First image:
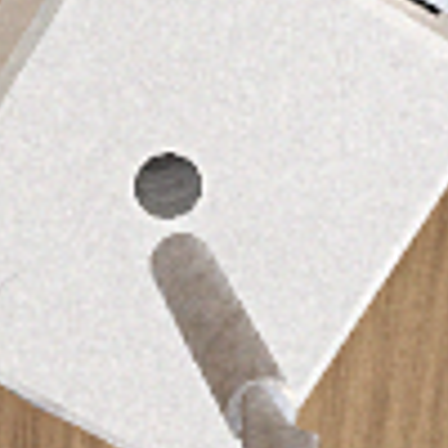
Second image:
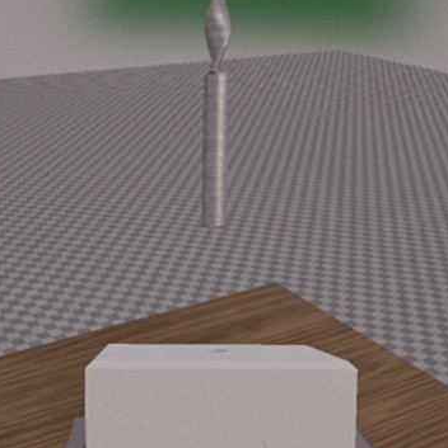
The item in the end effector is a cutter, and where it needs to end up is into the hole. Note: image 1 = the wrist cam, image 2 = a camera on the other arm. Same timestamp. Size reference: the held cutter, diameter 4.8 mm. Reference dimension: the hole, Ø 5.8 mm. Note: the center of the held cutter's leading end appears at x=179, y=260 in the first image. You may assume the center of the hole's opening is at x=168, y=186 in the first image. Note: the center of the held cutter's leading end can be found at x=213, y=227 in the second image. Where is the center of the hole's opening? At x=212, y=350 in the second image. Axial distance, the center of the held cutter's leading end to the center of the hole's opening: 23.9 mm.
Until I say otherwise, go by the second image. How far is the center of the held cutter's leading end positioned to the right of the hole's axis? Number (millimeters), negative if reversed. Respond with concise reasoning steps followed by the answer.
Leading end at x=213, y=227, hole at x=212, y=350
Gap along the axis ≈ 23.9 mm
Pushed straight in, it lands at x=212, y=350
Its miss has a component of 0.2 px right
Scale that way ≈ 5.12 px/mm
Offset = 0.2 / 5.12 = 0.0 mm
So: 0.0
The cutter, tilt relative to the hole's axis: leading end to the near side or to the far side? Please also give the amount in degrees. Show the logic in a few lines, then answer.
Leading end at x=213, y=227
30 mm back along its center line: x=217, y=63
If it were straight, that would be at x=215, y=68
The difference has a component of 6.7 px to the near side
At about 1.7 px/mm, that's 6.7 / 1.7 = 3.9 mm
Its tail end leans asin(3.9 / 30) = 7° that way, so its leading end points to the far side
So: Far side, 7°
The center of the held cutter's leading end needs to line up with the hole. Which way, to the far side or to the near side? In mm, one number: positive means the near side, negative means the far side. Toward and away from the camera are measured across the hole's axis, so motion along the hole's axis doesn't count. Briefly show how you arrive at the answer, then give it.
The second image: leading end at x=213, y=227, hole at x=212, y=350
The first image: leading end at x=179, y=260, hole at x=168, y=186
Let g be the gap along the axis, d the offset away from the second image's camera, and s the offset to the right in the second image
s ≈ 0.0 mm
In the second image it looks 24.0 mm out along the axis: 1.0 g + 0.08 d = 24.0
In the first image it looks 5.6 mm out along the axis: 0.27 g - 0.76 d - 0.59 s = 5.6
Solving: g = 23.9 mm, d = 1.1 mm
So: 1.1
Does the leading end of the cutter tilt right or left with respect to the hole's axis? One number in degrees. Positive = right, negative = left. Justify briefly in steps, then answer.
Leading end at x=213, y=227
30 mm back along its center line: x=217, y=63
If it were straight, that would be at x=215, y=68
The difference has a component of 1.3 px right
At about 5.36 px/mm, that's 1.3 / 5.36 = 0.2 mm
Its tail end leans asin(0.2 / 30) = 0° that way
So: 0
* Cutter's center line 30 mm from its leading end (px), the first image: x=270, y=426
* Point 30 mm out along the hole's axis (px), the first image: x=200, y=294
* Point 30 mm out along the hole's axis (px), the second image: x=214, y=195
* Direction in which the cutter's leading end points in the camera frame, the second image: [0.00, 0.98, 0.22]
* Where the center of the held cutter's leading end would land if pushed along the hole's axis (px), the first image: x=156, y=177
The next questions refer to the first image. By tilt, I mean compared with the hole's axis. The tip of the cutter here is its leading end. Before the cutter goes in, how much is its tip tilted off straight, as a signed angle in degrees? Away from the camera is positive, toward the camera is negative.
-6°
